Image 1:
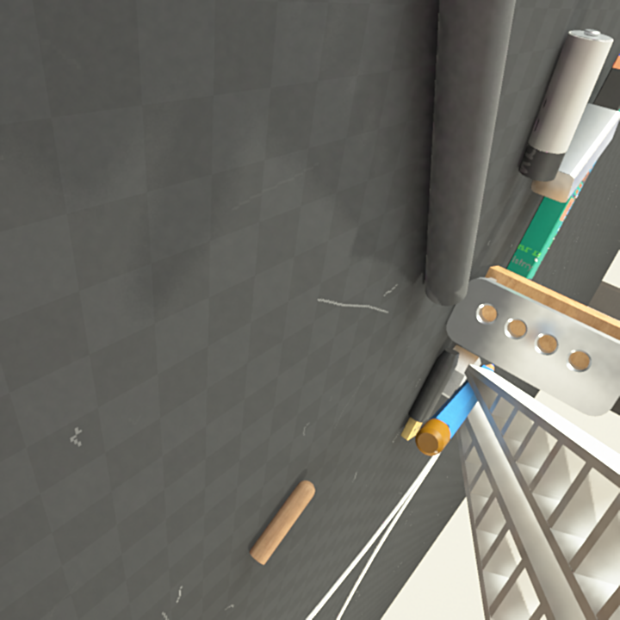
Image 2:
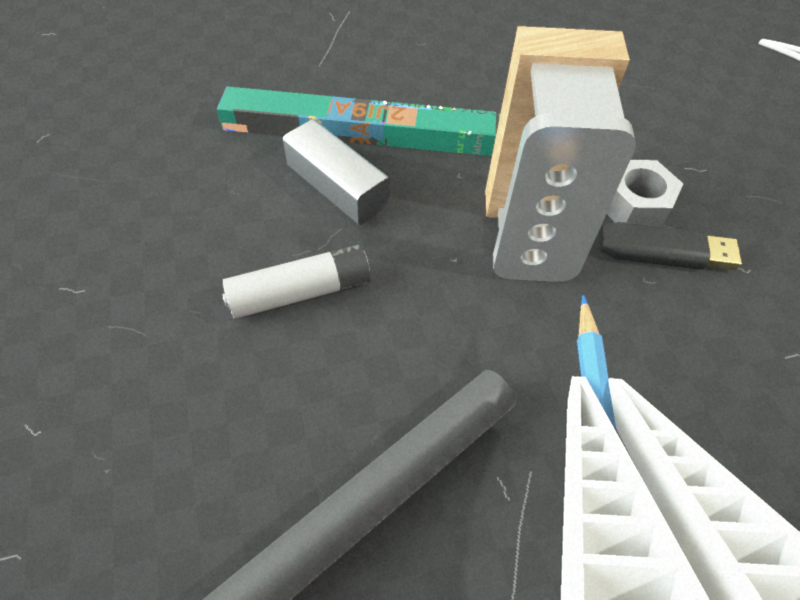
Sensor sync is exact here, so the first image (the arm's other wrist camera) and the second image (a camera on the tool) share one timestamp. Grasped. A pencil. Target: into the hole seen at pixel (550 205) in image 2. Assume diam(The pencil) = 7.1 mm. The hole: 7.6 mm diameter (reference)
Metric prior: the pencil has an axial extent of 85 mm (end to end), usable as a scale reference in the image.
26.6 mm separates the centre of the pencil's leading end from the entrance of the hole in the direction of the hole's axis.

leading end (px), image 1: (492, 364)
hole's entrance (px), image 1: (546, 344)
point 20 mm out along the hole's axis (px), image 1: (536, 353)
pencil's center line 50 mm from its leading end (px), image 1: (462, 401)
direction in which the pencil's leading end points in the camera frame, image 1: [0.49, -0.13, 0.86]
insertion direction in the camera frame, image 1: [0.57, -0.11, 0.81]
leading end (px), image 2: (583, 296)
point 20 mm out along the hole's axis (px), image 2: (556, 255)
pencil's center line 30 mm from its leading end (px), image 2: (595, 379)
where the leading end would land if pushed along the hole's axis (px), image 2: (574, 230)
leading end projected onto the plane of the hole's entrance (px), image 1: (509, 352)
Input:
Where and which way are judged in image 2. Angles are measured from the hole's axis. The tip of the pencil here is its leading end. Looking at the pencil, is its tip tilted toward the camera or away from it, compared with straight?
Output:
away
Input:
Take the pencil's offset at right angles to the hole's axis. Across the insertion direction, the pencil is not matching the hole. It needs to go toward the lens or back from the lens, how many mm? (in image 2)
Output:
Toward the lens, 14 mm.
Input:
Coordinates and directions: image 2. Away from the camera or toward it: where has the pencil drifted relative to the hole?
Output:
Away from it
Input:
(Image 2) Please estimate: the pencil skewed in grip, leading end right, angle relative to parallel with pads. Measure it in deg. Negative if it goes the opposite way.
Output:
2
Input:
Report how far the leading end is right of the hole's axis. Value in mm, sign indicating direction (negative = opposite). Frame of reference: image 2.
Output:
6
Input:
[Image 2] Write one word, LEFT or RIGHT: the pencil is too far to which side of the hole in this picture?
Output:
RIGHT
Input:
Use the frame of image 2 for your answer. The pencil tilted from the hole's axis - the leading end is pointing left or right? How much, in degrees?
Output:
0°
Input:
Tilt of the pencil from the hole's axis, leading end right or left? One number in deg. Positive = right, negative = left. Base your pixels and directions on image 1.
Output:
-5
